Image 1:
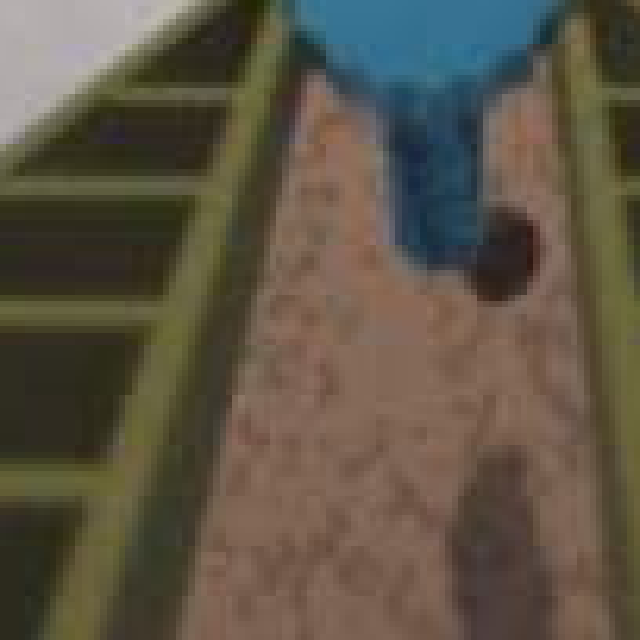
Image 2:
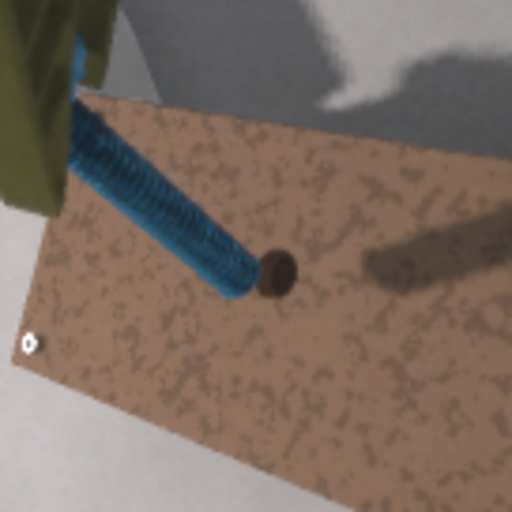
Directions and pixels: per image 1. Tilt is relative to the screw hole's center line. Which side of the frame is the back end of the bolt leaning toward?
Right
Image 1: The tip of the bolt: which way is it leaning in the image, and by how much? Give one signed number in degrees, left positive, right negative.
21°
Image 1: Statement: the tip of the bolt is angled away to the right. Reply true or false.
false
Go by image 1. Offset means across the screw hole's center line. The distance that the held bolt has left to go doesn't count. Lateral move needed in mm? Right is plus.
2 mm
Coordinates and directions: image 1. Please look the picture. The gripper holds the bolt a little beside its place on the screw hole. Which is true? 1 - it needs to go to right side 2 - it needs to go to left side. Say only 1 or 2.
1
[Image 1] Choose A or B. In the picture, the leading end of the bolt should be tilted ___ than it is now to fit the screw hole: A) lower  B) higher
B
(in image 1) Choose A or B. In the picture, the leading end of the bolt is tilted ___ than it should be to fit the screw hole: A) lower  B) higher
A
